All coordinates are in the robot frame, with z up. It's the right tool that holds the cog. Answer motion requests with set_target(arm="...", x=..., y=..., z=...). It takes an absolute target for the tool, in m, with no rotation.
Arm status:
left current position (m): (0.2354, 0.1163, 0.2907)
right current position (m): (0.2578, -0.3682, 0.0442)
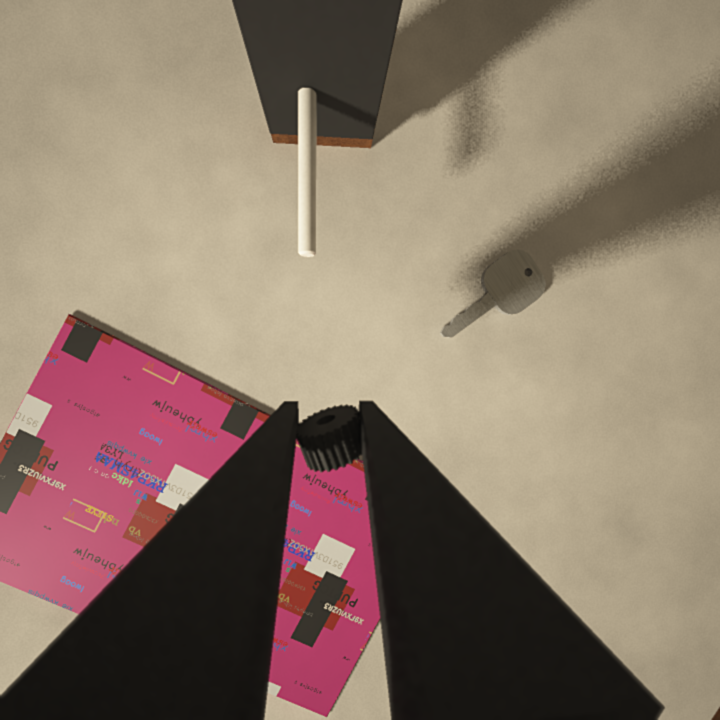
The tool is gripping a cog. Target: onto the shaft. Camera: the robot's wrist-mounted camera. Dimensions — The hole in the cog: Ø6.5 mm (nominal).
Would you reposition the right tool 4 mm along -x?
set_target(arm="right", x=0.2538, y=-0.3682, z=0.0442)
